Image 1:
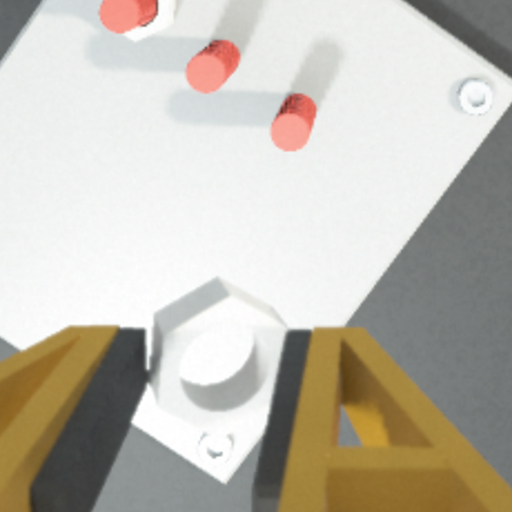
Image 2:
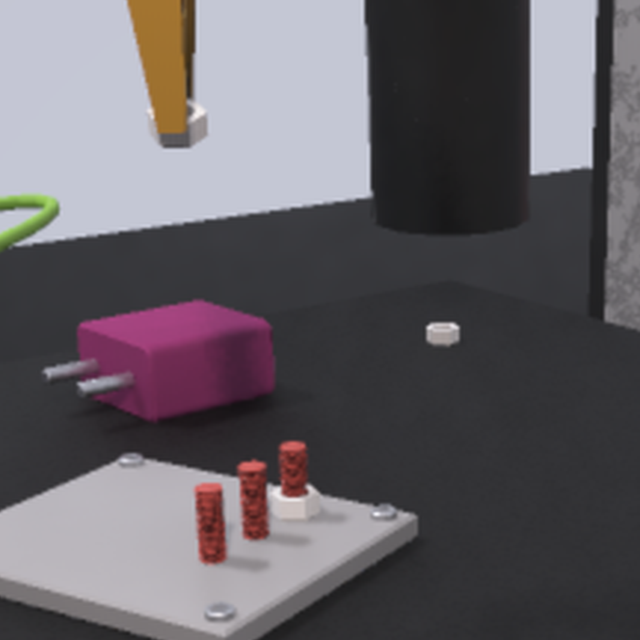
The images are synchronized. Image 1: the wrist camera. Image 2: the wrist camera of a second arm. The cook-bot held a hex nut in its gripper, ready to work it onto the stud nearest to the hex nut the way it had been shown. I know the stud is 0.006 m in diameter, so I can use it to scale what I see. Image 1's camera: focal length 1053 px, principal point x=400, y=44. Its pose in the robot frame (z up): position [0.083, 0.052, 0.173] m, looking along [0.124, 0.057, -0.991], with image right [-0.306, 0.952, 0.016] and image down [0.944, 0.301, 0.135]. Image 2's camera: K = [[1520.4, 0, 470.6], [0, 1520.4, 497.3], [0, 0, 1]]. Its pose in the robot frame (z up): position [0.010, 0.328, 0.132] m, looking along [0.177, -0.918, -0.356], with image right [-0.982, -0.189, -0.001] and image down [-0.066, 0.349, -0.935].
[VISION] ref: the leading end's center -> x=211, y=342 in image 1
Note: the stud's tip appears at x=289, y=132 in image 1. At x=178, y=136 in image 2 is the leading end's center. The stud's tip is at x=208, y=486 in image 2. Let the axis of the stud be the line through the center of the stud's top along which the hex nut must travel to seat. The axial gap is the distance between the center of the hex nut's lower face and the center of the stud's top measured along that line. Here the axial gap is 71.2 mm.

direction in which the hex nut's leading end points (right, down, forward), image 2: [-0.04, 0.74, 0.67]
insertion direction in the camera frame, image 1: [-0.02, -0.14, 0.99]
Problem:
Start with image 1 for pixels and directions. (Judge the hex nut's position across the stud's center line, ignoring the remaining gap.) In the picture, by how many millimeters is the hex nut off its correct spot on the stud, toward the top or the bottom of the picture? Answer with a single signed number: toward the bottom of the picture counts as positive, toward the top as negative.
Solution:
+1.1 mm
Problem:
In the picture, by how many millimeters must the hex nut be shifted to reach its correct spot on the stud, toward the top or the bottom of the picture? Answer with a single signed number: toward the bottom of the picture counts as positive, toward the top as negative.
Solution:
-1.1 mm
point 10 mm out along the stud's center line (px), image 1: x=283, y=148
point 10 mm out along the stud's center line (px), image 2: x=205, y=441
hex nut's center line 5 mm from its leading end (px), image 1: x=225, y=367
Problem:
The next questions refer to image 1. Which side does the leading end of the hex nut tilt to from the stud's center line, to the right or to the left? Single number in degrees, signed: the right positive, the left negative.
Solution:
-21
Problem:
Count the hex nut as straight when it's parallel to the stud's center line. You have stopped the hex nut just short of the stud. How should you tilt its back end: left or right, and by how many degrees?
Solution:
Left, 21°
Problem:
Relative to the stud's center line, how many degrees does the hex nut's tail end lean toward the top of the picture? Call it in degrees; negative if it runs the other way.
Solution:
0
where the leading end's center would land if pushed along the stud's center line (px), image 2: x=202, y=487
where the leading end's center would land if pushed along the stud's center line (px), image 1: x=289, y=140
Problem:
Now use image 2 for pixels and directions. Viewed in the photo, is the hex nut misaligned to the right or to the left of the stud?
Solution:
Left
